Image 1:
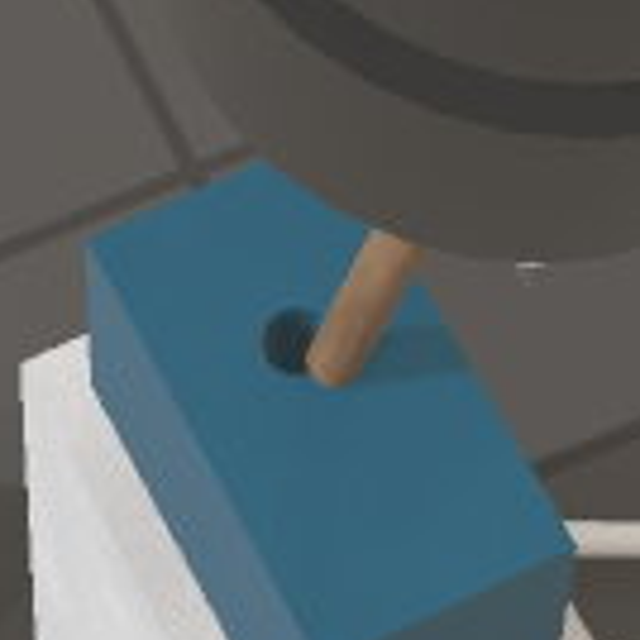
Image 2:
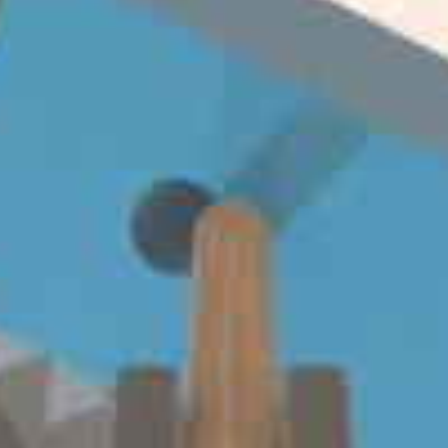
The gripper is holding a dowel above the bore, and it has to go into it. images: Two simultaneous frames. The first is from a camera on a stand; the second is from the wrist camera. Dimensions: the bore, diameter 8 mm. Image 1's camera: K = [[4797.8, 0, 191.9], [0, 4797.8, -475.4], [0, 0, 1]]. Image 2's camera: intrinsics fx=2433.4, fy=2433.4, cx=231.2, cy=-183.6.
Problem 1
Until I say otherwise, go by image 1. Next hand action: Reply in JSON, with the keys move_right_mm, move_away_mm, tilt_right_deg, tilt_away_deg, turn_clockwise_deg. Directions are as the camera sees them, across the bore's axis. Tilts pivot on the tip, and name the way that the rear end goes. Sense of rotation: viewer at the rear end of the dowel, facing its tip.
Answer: {"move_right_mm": -3.7, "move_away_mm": 2.6, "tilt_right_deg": -10, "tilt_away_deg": 6, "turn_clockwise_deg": 0}
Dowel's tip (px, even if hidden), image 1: (332, 363)
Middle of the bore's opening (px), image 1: (298, 341)
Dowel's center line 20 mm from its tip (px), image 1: (369, 296)
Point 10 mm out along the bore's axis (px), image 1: (300, 298)
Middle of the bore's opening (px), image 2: (178, 227)
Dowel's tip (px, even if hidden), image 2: (231, 232)
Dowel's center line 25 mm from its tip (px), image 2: (231, 318)
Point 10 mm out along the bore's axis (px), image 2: (150, 259)
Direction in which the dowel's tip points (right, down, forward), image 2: [0.00, -0.07, 1.00]
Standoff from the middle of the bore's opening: 0.6 mm
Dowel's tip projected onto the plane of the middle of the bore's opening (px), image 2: (233, 230)
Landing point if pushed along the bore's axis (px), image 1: (332, 366)

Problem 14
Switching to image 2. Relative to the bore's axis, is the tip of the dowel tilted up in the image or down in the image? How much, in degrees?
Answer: 0.7° down
